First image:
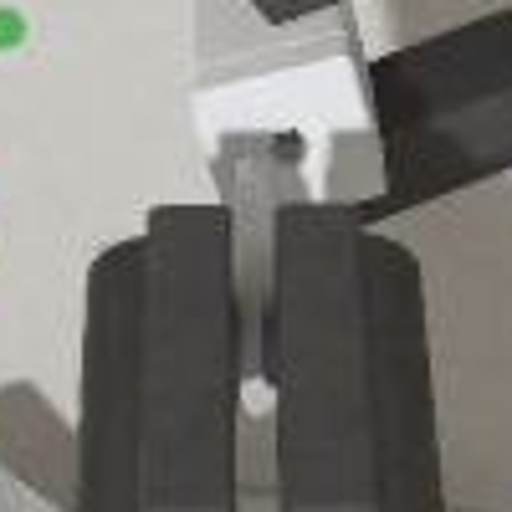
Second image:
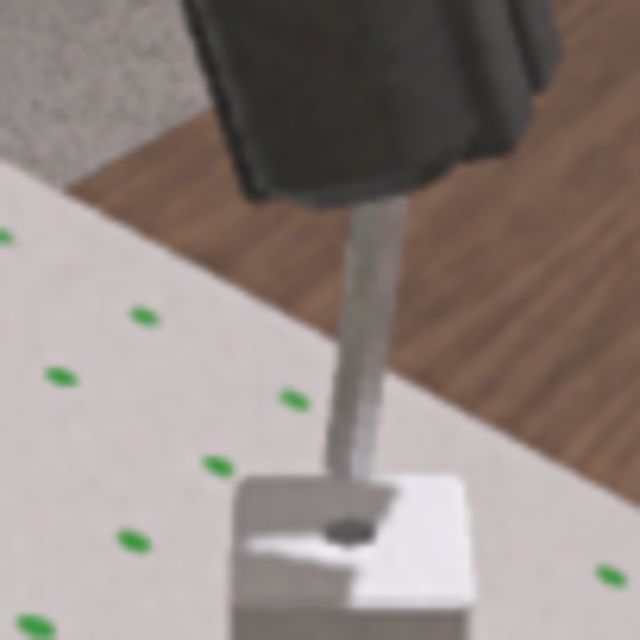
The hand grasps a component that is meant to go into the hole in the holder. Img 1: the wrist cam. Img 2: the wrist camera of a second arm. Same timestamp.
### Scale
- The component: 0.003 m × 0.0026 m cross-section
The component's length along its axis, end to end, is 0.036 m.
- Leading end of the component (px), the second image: (347, 468)
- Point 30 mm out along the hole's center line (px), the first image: (309, 365)
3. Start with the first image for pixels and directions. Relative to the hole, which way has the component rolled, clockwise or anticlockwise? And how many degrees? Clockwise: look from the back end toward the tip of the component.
Can't tell exactly from this view: somewhere between 1° clockwise and 31° anticlockwise. A closer look or another angle would help.
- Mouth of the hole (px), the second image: (349, 533)
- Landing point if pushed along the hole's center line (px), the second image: (347, 501)
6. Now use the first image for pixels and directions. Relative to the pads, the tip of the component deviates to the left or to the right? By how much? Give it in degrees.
0°
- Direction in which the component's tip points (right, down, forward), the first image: [-0.01, -0.20, 0.98]
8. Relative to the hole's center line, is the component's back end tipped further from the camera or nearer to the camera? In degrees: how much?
7° nearer
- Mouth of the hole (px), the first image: (289, 147)
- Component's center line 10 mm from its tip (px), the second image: (367, 307)
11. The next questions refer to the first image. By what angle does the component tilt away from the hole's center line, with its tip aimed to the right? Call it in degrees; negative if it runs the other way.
0
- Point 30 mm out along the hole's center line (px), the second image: (349, 12)
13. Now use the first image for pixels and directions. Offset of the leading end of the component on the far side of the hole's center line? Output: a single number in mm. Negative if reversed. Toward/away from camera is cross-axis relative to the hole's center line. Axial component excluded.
0.8
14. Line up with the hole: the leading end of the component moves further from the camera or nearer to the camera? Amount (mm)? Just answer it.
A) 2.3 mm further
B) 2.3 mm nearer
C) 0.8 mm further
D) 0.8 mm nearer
D
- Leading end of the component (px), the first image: (250, 172)
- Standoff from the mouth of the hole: 2.1 mm
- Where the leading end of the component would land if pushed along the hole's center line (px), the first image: (249, 159)
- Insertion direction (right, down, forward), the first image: [-0.03, -0.31, 0.95]
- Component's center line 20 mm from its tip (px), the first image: (253, 284)
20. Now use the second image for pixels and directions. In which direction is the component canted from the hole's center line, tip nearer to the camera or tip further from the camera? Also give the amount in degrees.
1° further
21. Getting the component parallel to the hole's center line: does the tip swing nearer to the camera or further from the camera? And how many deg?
1° nearer
